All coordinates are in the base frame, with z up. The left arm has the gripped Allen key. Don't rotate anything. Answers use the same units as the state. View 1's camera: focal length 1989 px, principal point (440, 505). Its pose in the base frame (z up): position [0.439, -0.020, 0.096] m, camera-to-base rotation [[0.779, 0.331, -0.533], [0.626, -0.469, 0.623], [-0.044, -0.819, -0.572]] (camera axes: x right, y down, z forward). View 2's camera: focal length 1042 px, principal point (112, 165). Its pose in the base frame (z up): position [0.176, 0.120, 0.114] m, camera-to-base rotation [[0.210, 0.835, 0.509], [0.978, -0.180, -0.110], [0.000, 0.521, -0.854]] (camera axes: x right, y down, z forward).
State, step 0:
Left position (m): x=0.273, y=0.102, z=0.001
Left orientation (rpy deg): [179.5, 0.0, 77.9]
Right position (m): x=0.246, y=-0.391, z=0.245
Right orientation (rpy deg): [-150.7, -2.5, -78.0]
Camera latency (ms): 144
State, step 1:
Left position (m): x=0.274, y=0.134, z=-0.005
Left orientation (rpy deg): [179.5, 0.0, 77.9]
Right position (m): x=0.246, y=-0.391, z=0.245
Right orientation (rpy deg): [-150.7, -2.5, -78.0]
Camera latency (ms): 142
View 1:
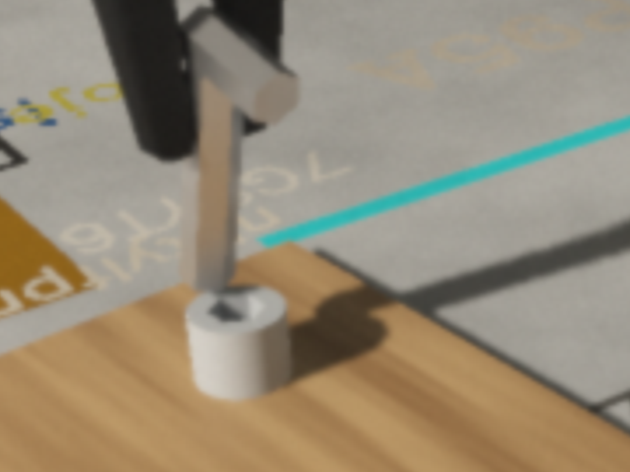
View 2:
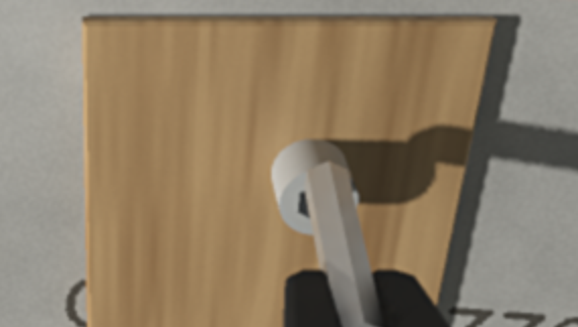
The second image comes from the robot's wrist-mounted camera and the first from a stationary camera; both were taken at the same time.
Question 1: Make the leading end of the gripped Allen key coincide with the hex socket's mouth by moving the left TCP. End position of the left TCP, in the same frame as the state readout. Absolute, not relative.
x=0.280, y=0.133, z=-0.007
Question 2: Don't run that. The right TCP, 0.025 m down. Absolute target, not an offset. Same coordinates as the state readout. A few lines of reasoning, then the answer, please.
Now at x=0.246, y=-0.391, z=0.245
Move by x=0.000, y=0.000, z=-0.025
x: 0.246 + 0.000 = 0.246
y: -0.391 + 0.000 = -0.391
z: 0.245 - 0.025 = 0.220
Answer: x=0.246, y=-0.391, z=0.220
